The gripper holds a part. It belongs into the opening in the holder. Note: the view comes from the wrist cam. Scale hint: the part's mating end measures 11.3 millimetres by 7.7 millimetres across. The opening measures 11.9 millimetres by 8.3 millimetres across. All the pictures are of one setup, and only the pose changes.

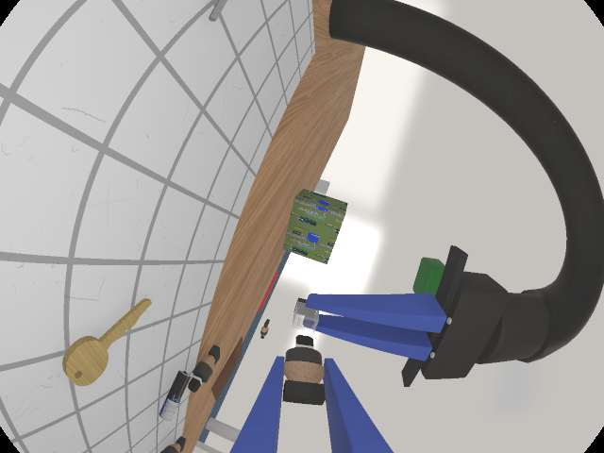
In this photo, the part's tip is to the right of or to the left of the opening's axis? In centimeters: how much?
0.06 cm left
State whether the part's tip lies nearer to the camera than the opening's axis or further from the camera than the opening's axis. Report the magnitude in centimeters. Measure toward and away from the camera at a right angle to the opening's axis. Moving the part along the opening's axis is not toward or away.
0.15 cm further
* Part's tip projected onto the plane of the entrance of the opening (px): [304, 325]

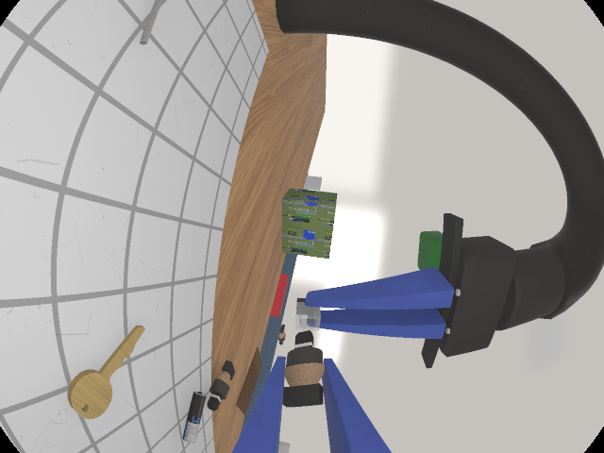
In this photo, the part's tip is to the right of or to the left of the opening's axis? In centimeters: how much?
0.17 cm left
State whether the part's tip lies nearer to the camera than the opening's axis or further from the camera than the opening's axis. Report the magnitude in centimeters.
0.05 cm further
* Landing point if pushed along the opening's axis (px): [305, 324]

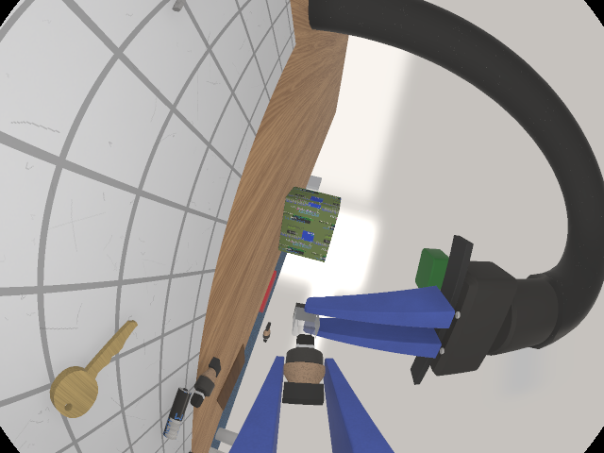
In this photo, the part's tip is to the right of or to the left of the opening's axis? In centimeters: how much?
0.04 cm left
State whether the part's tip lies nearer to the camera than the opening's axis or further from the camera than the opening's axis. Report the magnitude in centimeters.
0.27 cm further
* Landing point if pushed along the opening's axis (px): [305, 333]

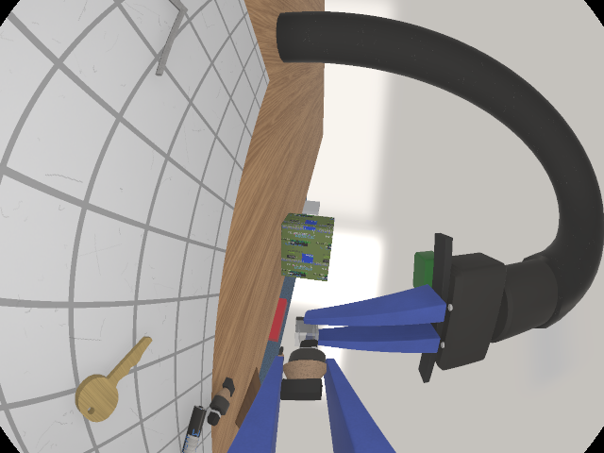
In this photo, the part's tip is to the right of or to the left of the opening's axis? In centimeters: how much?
0.26 cm right
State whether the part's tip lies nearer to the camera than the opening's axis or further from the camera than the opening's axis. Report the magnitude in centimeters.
0.48 cm nearer
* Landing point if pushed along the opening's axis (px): [309, 334]

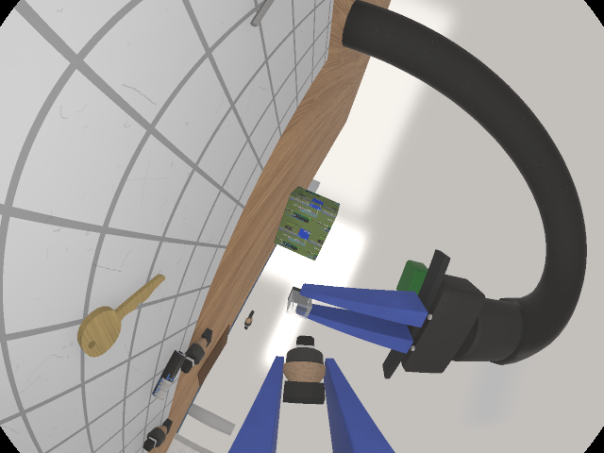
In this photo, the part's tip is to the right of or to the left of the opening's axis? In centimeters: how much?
0.44 cm right
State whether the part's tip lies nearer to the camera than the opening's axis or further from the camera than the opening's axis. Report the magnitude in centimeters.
0.23 cm further
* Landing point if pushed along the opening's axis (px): [304, 312]

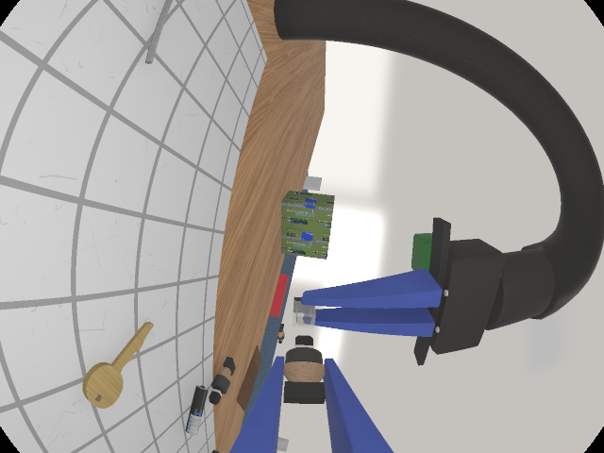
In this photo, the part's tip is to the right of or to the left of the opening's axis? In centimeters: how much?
0.00 cm
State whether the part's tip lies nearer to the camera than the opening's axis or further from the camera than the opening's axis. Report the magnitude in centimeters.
0.00 cm
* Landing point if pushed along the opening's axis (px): [303, 320]

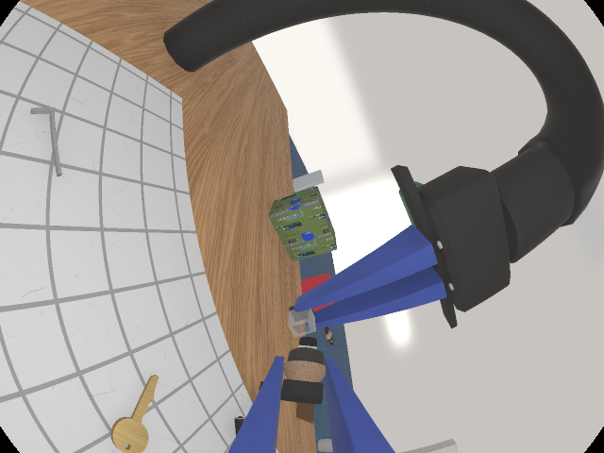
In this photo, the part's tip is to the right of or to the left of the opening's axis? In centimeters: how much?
0.43 cm right
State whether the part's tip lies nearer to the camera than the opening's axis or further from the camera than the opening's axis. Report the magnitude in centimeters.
0.10 cm further
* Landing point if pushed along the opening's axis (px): [308, 329]

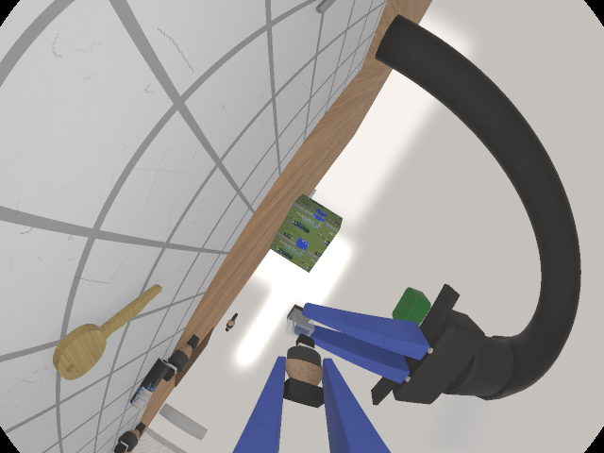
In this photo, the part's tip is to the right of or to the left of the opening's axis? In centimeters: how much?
0.29 cm right
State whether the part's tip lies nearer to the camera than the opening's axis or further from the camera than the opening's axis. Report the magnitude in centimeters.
0.44 cm nearer
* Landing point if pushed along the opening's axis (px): [304, 327]
